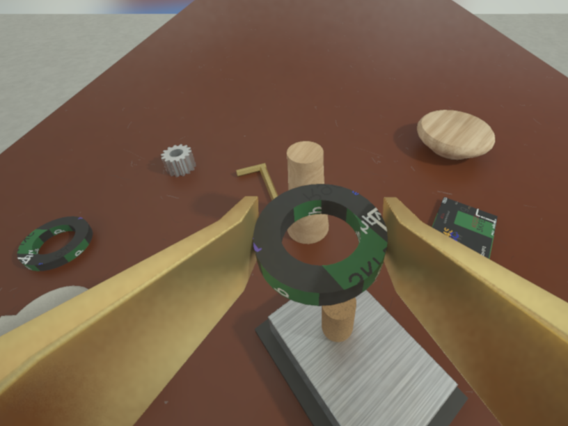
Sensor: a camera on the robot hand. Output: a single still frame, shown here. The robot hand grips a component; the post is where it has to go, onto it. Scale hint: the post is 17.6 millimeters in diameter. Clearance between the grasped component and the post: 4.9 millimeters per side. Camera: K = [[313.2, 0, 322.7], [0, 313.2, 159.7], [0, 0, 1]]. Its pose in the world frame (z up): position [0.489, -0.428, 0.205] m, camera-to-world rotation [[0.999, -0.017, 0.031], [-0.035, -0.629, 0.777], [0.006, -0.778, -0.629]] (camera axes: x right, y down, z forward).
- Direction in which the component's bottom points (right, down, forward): [-0.01, 0.78, 0.63]
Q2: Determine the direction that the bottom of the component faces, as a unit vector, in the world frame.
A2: [-0.01, 0.00, -1.00]
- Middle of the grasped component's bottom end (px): [320, 243]
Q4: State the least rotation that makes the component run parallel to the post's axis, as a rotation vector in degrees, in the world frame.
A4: [0, 0, 0]
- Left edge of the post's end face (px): [321, 300]
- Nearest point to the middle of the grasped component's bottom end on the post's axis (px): [345, 220]
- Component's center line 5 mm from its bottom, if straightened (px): [320, 234]
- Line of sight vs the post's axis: 27 deg
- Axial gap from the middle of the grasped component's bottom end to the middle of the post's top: 62.7 mm
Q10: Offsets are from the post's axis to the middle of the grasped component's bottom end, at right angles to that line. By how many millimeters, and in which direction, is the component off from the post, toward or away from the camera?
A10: 11.0 mm toward the camera
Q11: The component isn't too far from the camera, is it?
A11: No, it isn't.
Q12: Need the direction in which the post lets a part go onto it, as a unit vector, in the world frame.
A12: [0.00, 0.00, -1.00]
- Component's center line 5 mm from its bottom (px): [320, 234]
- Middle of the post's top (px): [339, 302]
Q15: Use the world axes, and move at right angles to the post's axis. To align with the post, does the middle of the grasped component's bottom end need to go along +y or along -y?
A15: +y
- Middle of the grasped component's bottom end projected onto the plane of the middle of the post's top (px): [320, 323]
